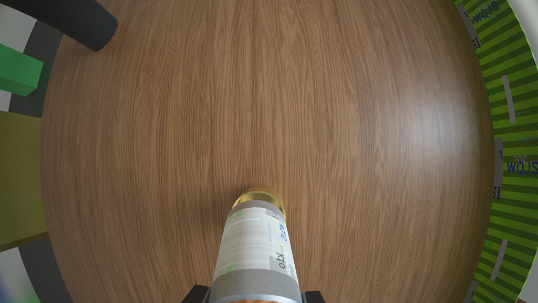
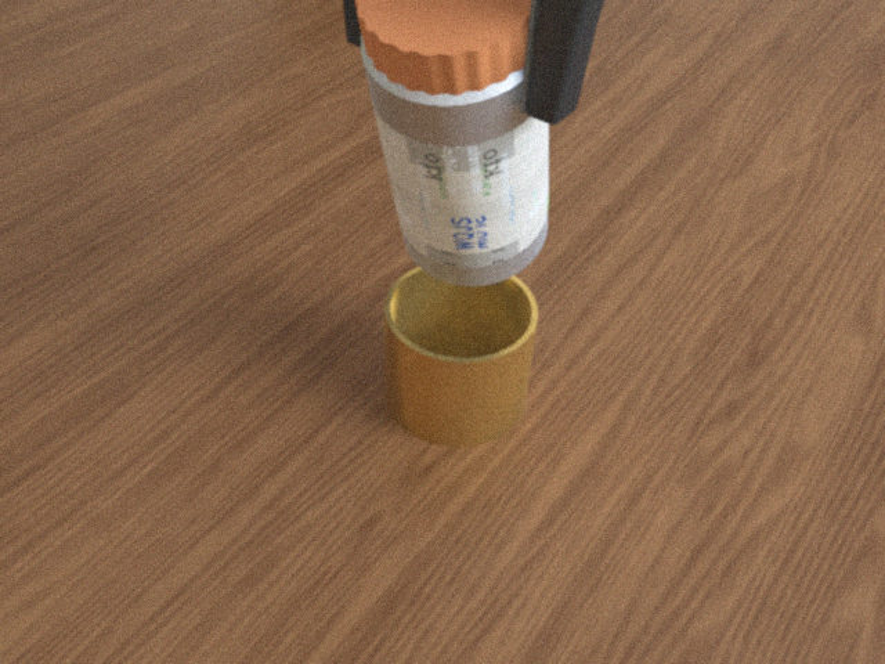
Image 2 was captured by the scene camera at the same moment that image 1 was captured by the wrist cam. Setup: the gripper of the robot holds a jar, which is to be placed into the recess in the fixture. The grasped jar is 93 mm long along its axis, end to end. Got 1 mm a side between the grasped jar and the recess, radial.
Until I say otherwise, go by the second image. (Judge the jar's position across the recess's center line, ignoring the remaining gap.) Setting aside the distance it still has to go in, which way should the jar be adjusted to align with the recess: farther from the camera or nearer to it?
Nearer
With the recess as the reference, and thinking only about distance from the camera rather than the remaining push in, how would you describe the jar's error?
Further from the camera than the target
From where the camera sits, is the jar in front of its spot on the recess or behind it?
behind
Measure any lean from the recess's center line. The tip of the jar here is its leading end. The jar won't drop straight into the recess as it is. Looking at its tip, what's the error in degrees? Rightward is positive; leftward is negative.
+6.4°
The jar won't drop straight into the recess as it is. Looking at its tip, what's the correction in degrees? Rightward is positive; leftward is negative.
-6.4°
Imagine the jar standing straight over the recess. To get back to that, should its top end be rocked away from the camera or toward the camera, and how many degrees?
Away from the camera, 17.1 degrees.
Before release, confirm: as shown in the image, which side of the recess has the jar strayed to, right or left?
Right
